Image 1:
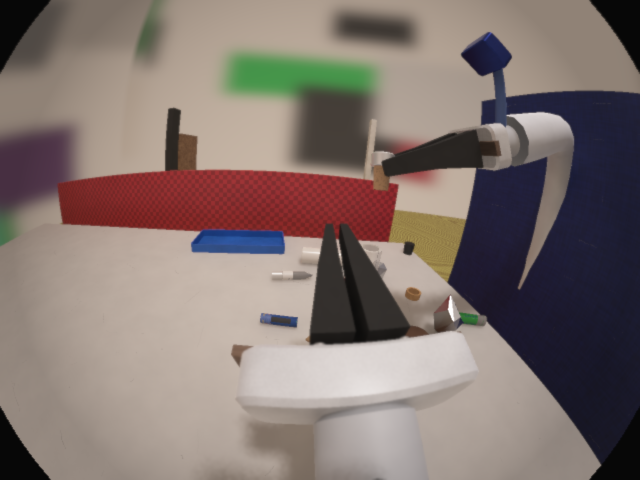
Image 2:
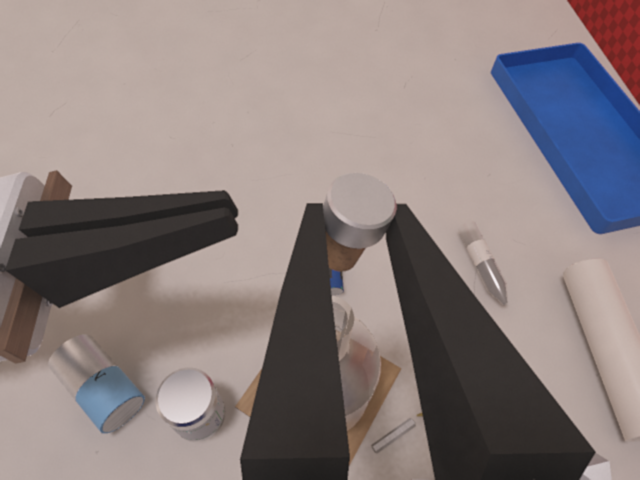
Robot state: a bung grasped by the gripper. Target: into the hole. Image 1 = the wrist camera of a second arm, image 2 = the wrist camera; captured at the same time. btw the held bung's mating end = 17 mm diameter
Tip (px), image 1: [380, 189]
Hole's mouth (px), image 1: [371, 248]
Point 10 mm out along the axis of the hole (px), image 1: [372, 239]
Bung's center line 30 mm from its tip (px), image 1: [382, 160]
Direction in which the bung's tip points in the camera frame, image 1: [-0.07, 0.98, 0.20]
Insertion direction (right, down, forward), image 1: [-0.10, 0.93, 0.34]
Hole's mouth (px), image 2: [330, 317]
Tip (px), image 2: [339, 255]
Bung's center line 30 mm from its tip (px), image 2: [358, 209]
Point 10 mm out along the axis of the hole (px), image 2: [331, 309]
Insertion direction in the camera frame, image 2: [-0.04, 0.53, 0.85]
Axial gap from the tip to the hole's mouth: 62 mm
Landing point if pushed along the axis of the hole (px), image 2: [330, 317]
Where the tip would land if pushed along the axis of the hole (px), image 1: [371, 248]
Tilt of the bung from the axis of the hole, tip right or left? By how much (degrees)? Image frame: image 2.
Left, 8.0°
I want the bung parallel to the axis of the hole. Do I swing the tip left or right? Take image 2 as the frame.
Right
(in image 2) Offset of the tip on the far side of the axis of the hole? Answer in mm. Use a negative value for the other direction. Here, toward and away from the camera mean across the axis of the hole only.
0
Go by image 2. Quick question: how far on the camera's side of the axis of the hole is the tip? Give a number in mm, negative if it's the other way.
0
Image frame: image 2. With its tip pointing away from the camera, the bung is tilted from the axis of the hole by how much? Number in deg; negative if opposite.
-3.4
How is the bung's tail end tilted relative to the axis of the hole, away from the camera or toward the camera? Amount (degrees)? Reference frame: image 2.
Away, 3.4°
